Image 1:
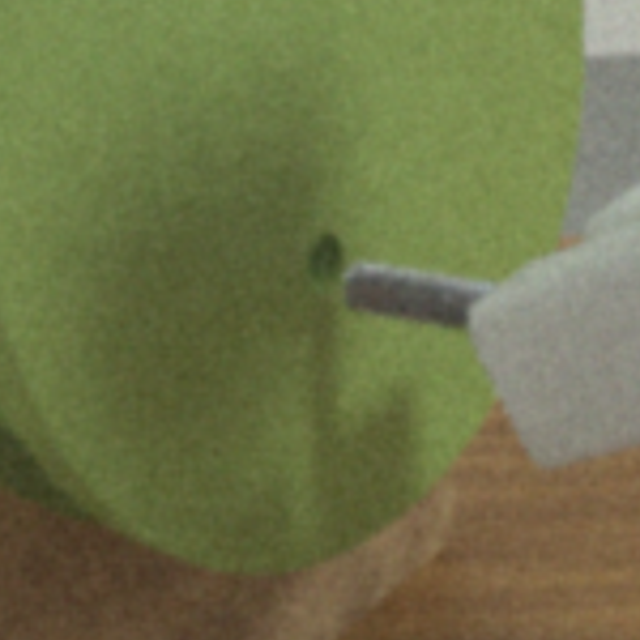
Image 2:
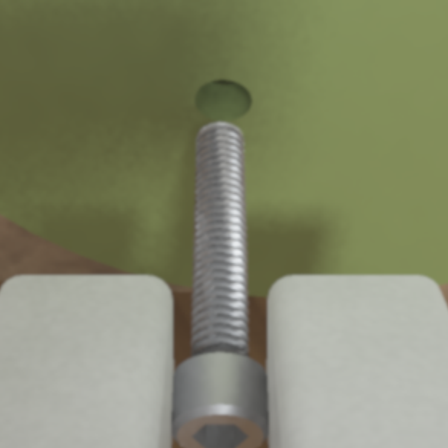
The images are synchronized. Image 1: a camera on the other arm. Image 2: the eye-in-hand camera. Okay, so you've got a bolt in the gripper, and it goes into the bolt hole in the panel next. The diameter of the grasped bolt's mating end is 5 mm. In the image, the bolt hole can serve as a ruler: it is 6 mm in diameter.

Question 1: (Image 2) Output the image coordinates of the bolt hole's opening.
[223, 100]

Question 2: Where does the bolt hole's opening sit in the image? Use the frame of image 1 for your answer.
[326, 264]

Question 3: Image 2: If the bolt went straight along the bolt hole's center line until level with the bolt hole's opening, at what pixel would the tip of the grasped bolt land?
[221, 112]

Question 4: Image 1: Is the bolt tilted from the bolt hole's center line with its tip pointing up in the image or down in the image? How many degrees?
down, 1°

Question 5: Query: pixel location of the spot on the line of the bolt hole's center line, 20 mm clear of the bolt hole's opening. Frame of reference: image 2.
[216, 256]

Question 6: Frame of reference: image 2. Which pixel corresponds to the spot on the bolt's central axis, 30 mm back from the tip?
[220, 409]

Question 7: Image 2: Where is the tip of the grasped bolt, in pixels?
[220, 137]

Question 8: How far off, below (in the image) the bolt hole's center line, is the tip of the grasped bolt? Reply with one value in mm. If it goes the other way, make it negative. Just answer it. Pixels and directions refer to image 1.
1.7

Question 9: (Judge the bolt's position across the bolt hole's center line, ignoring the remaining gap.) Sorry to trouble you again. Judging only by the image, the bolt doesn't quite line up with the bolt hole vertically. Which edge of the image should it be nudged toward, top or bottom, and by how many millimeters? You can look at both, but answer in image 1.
Top, 1.7 mm

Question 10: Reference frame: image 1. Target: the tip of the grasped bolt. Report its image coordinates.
[355, 286]

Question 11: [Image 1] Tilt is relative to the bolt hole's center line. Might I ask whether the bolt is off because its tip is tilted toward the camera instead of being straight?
Yes

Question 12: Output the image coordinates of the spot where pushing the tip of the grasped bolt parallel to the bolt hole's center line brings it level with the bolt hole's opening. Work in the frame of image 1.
[326, 281]

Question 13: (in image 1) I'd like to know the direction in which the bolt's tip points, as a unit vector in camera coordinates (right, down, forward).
[-0.91, -0.17, 0.39]

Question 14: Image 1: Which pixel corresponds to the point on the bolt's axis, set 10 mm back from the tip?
[442, 301]
